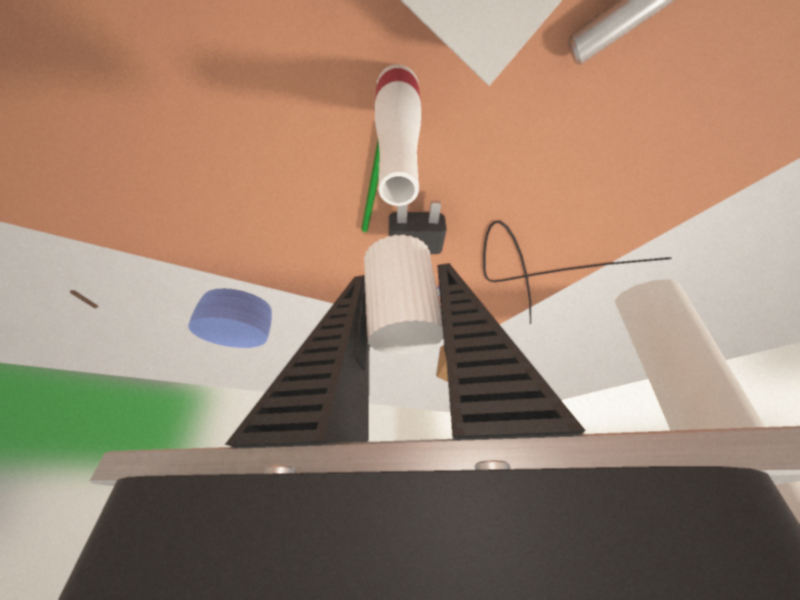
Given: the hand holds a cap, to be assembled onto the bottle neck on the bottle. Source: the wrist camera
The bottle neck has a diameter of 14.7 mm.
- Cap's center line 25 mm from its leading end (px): [405, 330]
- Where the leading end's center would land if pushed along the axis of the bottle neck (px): [396, 190]
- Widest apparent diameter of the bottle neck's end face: 40 px
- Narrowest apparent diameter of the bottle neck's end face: 33 px

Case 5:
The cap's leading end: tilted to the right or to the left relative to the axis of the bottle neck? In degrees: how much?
Left, 5°

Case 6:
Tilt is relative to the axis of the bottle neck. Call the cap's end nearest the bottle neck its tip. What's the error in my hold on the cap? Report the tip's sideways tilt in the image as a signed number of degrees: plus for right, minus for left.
-5°
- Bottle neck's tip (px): [398, 190]
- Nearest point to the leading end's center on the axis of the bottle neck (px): [399, 258]

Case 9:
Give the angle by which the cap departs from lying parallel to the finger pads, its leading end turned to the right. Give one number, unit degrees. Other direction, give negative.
-5
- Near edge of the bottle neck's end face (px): [398, 172]
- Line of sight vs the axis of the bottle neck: 38°
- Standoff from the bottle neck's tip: 32.2 mm
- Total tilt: 5°
